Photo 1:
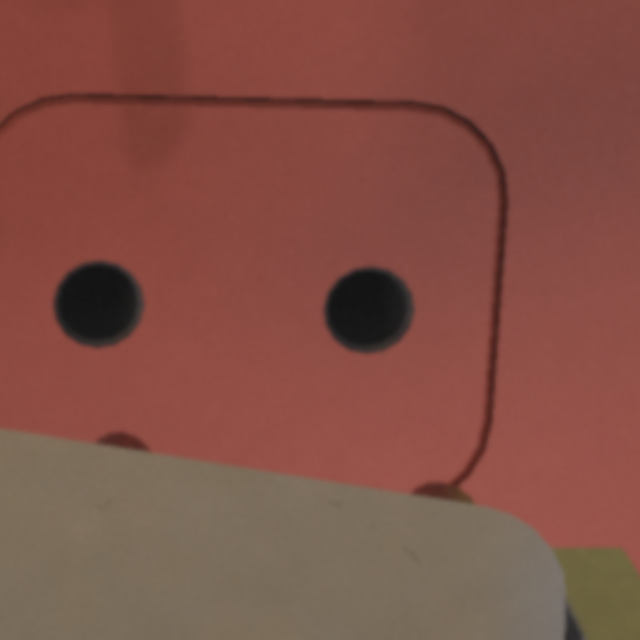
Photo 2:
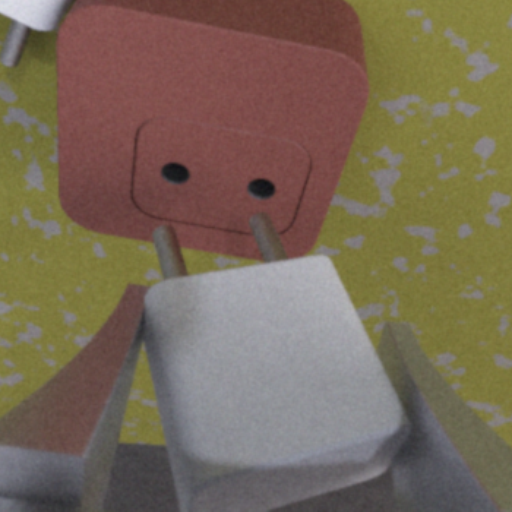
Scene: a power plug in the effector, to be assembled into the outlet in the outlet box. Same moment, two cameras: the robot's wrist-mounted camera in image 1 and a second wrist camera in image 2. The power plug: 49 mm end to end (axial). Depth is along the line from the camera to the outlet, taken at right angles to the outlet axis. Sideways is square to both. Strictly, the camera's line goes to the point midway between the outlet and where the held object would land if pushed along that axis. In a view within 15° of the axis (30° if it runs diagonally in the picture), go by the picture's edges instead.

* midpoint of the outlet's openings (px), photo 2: x=218, y=181
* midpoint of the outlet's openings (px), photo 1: x=233, y=307

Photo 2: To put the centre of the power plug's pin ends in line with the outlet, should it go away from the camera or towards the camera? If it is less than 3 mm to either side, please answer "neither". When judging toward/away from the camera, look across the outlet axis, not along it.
away

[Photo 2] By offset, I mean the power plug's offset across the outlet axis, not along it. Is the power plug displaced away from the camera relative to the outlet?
No
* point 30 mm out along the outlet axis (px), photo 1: x=328, y=513
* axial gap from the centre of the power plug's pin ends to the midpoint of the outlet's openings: 17.5 mm
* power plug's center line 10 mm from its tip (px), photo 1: x=241, y=564

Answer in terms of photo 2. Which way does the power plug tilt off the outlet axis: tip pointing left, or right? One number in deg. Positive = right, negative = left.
-22

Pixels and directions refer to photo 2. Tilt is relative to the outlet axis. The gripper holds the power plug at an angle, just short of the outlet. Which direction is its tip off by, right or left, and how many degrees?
Left, 22 degrees
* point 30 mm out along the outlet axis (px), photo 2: x=200, y=292
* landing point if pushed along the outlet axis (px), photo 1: x=231, y=372
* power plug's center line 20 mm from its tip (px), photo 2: x=242, y=311

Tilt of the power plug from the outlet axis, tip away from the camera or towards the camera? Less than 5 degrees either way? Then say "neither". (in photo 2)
neither

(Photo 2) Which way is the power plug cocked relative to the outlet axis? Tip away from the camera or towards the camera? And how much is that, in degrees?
1 degree towards
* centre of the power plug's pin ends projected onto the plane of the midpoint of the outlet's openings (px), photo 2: x=221, y=165
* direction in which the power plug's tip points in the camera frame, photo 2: [-0.32, -0.67, 0.67]
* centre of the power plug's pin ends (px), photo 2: x=212, y=224

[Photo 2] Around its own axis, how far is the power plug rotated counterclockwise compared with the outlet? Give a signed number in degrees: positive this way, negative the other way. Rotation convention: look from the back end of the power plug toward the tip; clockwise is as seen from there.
2
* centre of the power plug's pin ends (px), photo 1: x=278, y=487

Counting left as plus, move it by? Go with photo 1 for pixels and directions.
-2.0 mm

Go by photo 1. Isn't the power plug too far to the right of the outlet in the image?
No
